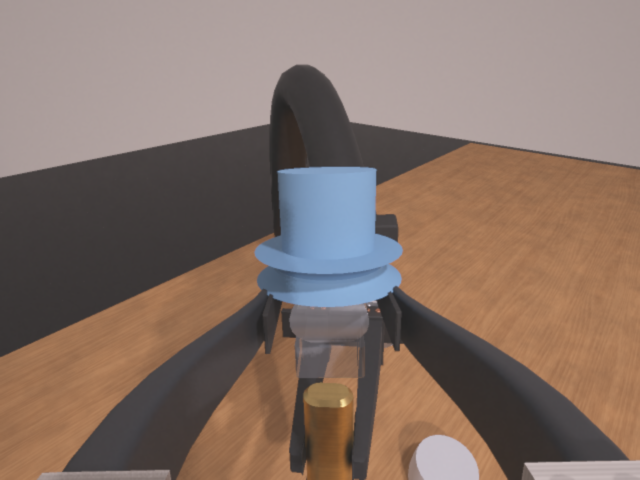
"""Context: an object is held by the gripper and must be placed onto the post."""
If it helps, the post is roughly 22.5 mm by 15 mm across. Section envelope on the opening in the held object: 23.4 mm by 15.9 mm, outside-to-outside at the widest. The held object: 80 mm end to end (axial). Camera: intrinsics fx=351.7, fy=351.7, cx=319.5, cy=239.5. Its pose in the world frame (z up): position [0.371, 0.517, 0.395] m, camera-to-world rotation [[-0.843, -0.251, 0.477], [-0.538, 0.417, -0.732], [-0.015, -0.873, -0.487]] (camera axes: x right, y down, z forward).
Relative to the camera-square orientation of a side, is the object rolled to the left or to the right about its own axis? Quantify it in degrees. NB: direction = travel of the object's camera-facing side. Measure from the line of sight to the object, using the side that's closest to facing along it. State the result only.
1° left

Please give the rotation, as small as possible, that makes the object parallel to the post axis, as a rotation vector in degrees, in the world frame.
[0, 0, 0]

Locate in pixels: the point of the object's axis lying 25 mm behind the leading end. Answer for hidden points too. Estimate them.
(329, 309)

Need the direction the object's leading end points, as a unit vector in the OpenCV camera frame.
[0.02, 0.96, 0.28]

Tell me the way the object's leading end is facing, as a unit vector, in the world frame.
[-0.13, 0.19, -0.97]

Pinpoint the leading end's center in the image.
(330, 362)

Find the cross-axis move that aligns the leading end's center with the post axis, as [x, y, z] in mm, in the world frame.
[3.2, -2.9, -1.0]

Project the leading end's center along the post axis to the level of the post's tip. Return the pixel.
(330, 397)

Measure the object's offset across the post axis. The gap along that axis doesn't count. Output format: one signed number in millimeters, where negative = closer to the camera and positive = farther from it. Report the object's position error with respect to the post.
-4.2

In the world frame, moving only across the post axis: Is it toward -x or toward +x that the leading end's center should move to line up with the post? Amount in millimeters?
3.2 mm +x

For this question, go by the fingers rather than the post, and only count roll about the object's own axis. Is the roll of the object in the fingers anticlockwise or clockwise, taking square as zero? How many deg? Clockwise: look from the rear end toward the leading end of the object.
2° clockwise

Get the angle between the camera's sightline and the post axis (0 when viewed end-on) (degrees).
51

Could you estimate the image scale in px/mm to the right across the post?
2.2

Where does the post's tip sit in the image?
(328, 391)

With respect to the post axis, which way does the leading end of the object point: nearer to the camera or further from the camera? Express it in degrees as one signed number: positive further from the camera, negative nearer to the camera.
0

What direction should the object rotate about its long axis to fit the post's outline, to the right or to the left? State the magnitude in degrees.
3° left
